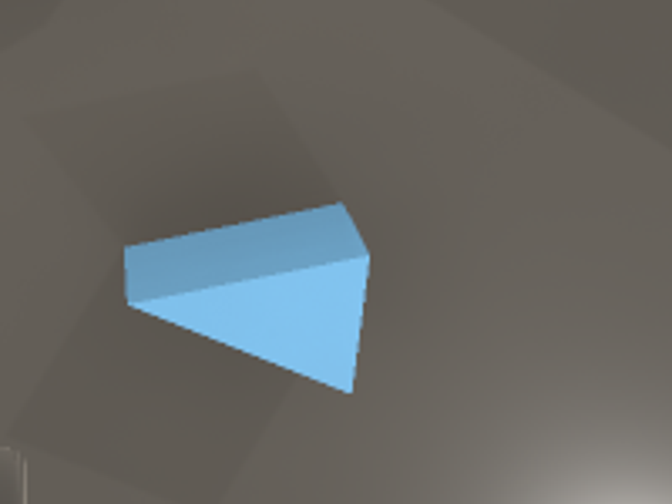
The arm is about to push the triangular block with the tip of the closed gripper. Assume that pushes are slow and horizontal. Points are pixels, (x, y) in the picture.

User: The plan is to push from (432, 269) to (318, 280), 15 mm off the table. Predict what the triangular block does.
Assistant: It slides along with almost no turn.
